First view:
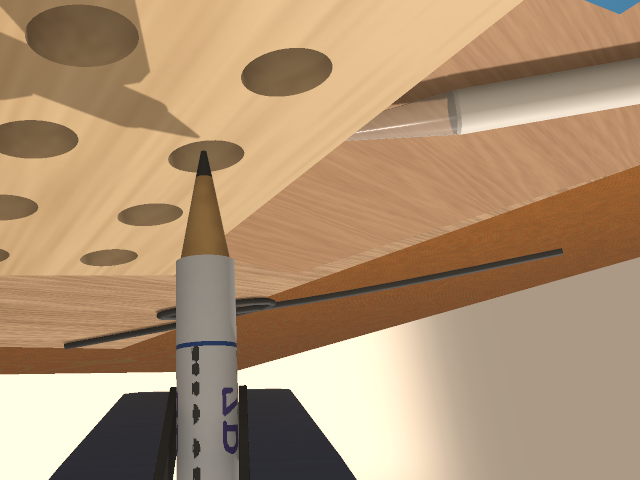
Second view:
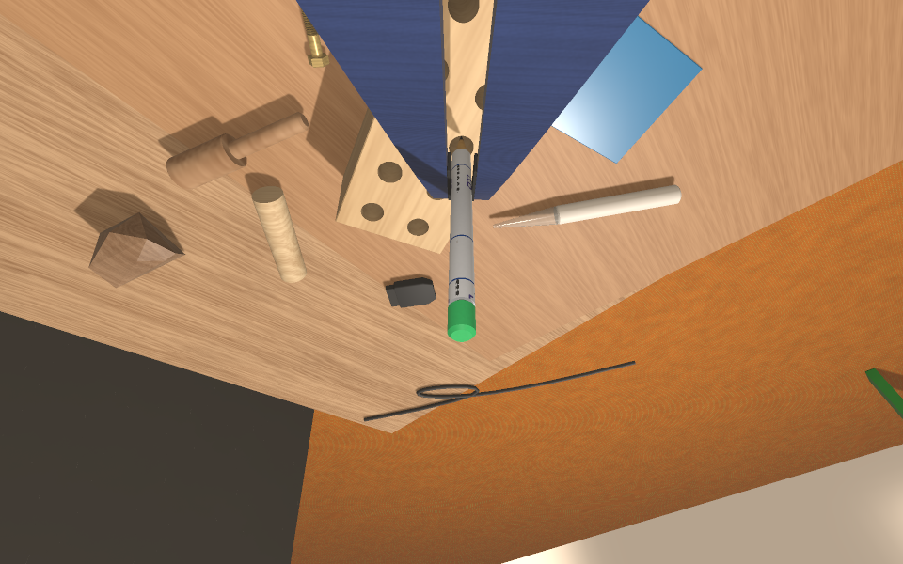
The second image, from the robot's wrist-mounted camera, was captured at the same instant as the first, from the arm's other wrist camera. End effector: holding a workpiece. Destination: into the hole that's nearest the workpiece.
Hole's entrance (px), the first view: x=206, y=157
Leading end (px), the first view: x=203, y=151
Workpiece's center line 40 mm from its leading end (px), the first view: x=208, y=460
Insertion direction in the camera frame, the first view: [-0.16, -0.94, 0.29]
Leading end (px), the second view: x=461, y=137
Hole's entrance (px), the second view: x=461, y=147
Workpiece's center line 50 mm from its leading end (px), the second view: x=461, y=212
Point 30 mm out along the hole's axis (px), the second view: x=469, y=186
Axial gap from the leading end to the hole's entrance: 1.8 mm
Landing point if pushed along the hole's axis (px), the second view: x=460, y=135
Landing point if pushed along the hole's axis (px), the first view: x=202, y=139
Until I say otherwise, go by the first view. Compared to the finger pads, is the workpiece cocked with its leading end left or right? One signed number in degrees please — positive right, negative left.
-1
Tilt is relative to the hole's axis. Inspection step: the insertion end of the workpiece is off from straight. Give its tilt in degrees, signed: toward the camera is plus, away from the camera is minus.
2°
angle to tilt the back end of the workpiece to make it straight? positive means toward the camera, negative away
+2°
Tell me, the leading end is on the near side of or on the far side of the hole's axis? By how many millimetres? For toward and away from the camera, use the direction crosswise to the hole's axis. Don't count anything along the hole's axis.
Near side, 5.8 mm
